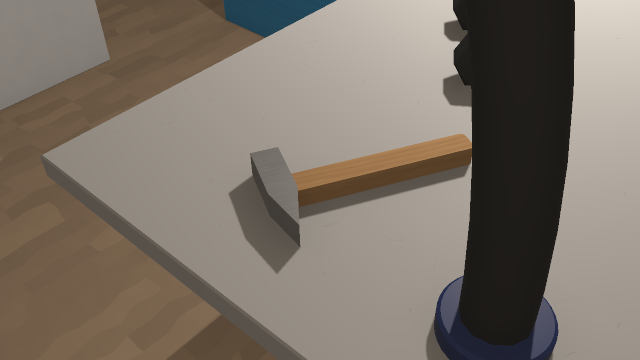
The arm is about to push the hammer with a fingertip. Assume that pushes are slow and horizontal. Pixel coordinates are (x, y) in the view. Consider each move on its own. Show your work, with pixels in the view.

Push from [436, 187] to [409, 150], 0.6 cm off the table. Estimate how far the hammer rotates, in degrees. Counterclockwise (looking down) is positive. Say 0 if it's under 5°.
Center of mass: [288, 186]
Looking along the push, its line passes 13.4 cm right of the center of mass.
Pushing on the right turns it counterclockwise.
Answer: 18

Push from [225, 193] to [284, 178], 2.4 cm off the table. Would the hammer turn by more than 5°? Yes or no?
Center of mass: [288, 186]
Looking along the push, its line passes 0.1 cm left of the center of mass.
That leaves almost no lever to turn it.
Answer: No
